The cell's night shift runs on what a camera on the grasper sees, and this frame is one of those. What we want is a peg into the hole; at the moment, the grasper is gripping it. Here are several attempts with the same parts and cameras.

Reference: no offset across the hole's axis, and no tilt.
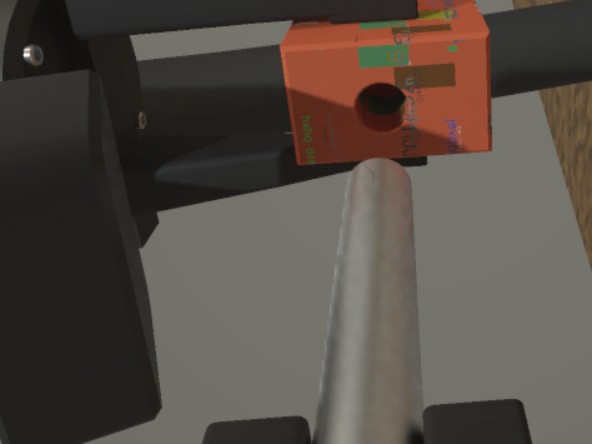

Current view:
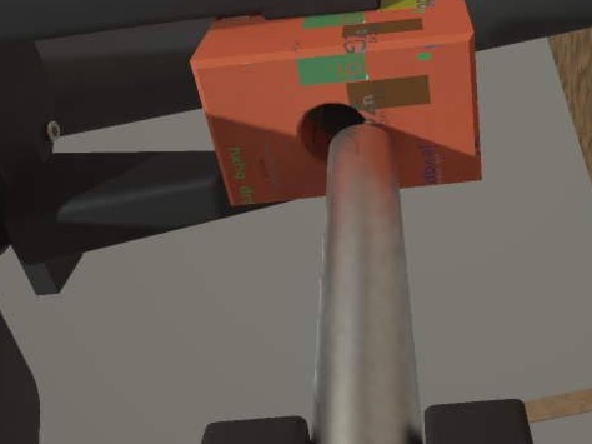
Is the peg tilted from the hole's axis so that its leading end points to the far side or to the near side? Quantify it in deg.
near side, 1°
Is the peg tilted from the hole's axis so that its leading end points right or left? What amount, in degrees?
left, 2°
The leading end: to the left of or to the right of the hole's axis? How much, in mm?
right, 5.1 mm
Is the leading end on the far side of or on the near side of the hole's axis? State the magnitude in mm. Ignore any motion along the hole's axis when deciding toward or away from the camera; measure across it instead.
far side, 2.2 mm
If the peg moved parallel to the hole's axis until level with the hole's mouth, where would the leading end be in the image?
(362, 147)
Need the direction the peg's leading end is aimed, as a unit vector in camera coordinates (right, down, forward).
[-0.09, -0.50, 0.86]
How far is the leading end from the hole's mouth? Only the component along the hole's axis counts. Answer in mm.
1.7 mm

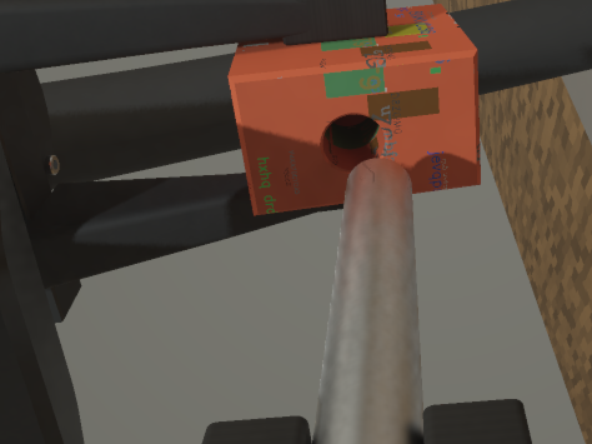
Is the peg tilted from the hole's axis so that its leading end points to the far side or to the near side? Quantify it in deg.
far side, 1°
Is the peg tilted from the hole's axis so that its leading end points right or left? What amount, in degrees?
right, 7°
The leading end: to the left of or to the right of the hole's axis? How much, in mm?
right, 3.1 mm
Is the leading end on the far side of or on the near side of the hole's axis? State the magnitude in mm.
far side, 3.0 mm
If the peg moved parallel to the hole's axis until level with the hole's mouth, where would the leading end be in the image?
(372, 154)
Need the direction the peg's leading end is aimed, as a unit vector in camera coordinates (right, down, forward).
[-0.04, -0.38, 0.92]
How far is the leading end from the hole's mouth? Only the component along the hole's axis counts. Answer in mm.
13.2 mm

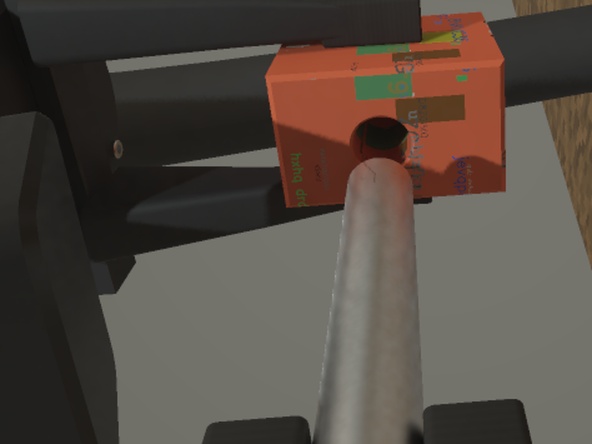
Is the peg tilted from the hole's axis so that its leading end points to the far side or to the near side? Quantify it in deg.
0°
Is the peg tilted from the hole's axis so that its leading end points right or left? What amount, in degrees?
0°
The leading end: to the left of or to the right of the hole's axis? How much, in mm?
left, 0.1 mm
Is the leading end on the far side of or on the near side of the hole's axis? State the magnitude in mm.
0.0 mm
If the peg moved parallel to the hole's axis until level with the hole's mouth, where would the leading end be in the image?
(381, 145)
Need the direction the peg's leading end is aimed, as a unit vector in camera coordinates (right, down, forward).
[-0.04, -0.38, 0.92]
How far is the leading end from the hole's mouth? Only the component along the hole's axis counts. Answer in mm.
17.3 mm

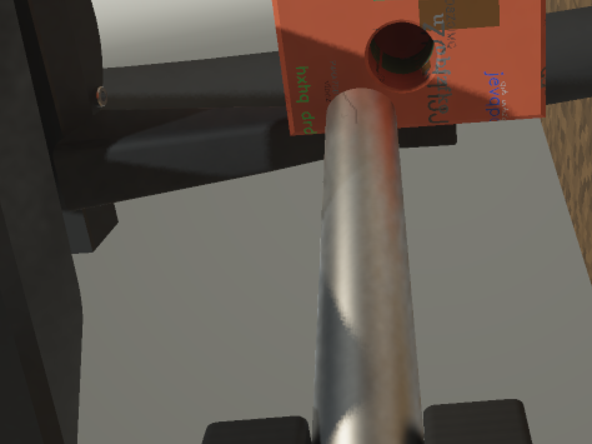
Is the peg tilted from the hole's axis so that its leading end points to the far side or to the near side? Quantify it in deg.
near side, 19°
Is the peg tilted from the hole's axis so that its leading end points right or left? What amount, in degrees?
left, 4°
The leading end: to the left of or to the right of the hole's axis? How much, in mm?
left, 6.4 mm
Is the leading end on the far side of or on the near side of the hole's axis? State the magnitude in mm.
far side, 8.8 mm
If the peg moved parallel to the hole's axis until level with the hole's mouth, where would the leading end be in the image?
(363, 102)
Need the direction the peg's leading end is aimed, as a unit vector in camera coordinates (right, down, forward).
[-0.09, -0.62, 0.78]
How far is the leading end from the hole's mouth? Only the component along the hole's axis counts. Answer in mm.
Hard to tell from nearly end-on: about 0 to 12 mm. A look from the side would help.

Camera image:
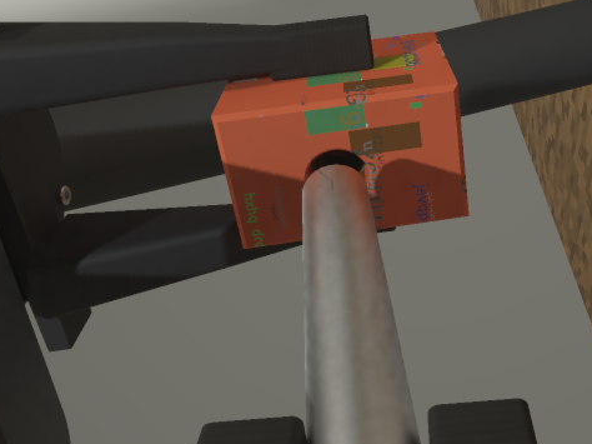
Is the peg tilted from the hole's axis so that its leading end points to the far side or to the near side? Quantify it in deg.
far side, 1°
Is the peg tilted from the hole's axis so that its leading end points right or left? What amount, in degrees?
left, 4°
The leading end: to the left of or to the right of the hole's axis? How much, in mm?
left, 0.5 mm
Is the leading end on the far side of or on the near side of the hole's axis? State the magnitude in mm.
near side, 3.2 mm
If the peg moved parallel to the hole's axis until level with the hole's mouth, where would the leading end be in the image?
(336, 164)
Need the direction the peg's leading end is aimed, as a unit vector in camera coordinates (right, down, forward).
[-0.18, -0.36, 0.92]
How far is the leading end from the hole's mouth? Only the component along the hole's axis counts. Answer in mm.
11.9 mm

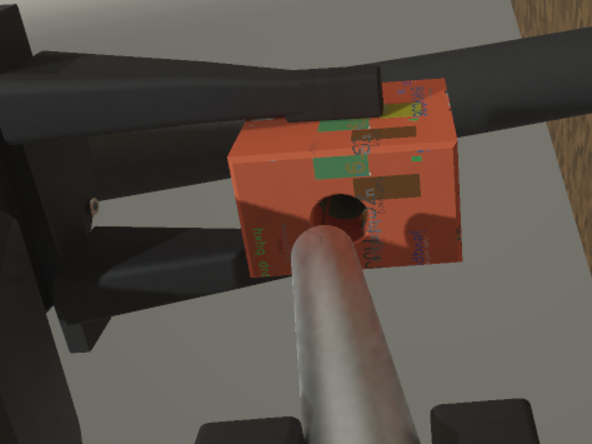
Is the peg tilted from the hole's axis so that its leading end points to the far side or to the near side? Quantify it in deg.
far side, 15°
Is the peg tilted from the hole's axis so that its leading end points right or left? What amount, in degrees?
left, 8°
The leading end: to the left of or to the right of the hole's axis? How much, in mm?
left, 2.4 mm
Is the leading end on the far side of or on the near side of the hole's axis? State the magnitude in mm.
near side, 4.0 mm
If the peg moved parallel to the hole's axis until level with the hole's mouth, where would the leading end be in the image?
(332, 202)
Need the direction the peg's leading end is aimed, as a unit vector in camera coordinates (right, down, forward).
[-0.22, -0.15, 0.96]
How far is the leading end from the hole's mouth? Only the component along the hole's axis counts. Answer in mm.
18.8 mm

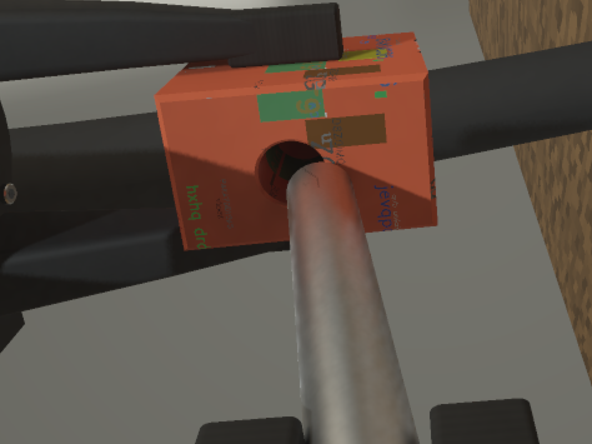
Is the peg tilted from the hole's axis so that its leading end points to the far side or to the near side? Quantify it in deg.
near side, 3°
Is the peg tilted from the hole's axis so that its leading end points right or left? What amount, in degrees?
left, 9°
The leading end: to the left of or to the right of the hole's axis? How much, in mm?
right, 5.4 mm
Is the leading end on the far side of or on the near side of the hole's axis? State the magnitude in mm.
far side, 1.8 mm
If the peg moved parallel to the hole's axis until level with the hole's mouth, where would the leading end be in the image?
(320, 188)
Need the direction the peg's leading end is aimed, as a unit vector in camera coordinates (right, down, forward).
[-0.22, -0.37, 0.90]
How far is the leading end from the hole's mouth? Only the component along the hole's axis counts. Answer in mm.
1.3 mm
